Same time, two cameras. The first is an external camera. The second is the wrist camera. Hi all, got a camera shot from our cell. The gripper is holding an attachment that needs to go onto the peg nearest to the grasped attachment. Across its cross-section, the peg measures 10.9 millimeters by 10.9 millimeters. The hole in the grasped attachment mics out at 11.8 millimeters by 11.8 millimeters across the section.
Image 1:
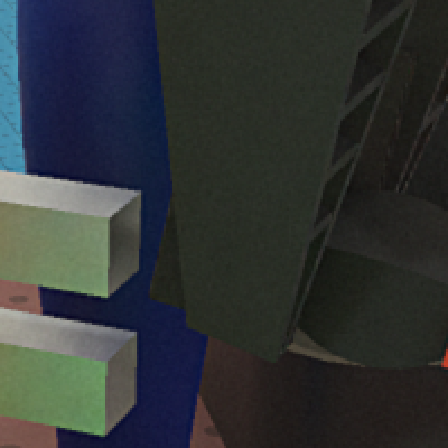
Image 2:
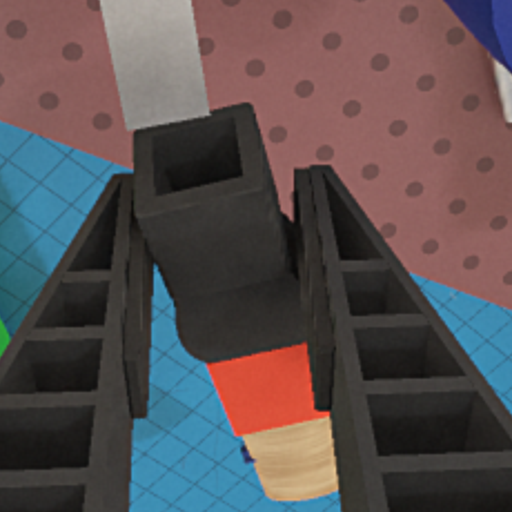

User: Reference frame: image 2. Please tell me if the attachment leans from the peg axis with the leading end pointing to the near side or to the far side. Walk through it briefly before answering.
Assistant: Leading end at (195, 155)
50 mm back along its center line: (270, 370)
If it were straight, that would be at (244, 430)
The difference has a component of 46.9 px to the far side
At about 4.67 px/mm, that's 46.9 / 4.67 = 10.0 mm
Its tail end leans asin(10.0 / 50) = 12° that way, so its leading end points to the near side
Answer: Near side

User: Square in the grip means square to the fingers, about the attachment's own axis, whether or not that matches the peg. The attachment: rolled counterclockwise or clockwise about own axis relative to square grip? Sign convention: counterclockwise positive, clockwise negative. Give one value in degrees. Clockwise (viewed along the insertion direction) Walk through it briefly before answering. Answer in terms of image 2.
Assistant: Across its leading end, its midline runs from (132, 170) to (259, 140)
Square in the fingers, that would run from (132, 167) to (259, 143)
So it's rolled about 4° clockwise
Answer: -4

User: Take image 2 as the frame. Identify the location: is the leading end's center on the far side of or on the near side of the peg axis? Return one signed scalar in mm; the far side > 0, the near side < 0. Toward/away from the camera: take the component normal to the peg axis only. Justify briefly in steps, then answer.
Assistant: Image 2: leading end at (195, 155), peg at (165, 104)
Image 1: leading end at (177, 214), peg at (124, 244)
Let g be the gap along the axis, d the offset away from image 2's camera, and s the offset to the right in image 2
s ≈ 2.8 mm
In image 2 it looks 7.5 mm out along the axis: 0.89 g - 0.46 d + 0.01 s = 7.5
In image 1 it looks -4.9 mm across the axis (down is positive): 0.92 d - 0.39 s = -4.9
Solving: g = 6.3 mm, d = -4.1 mm
Answer: -4.1

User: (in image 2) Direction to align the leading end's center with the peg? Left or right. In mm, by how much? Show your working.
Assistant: Leading end at (195, 155), peg at (165, 104)
Gap along the axis ≈ 6.3 mm
Pushed straight on, it lands at (188, 114)
Its miss has a component of 21.0 px right
Scale that way ≈ 7.53 px/mm
Offset = 21.0 / 7.53 = 2.8 mm
Answer: Left, 2.8 mm

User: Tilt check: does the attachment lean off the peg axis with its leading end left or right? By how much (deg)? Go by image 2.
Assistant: Left, 7°

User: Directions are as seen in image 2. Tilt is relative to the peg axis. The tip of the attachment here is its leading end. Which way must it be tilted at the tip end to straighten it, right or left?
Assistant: right

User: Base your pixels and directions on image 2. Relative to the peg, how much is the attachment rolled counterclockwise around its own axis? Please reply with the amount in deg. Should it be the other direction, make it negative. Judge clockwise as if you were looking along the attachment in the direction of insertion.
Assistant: 5
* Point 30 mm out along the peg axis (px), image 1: (345, 280)
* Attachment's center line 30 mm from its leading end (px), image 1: (400, 283)
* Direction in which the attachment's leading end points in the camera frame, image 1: [-0.93, -0.32, 0.18]
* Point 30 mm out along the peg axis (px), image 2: (198, 281)
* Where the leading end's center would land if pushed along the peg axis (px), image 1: (133, 207)

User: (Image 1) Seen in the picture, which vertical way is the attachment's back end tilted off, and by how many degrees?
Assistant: Down, 8°

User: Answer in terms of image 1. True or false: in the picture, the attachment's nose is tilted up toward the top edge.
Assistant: True
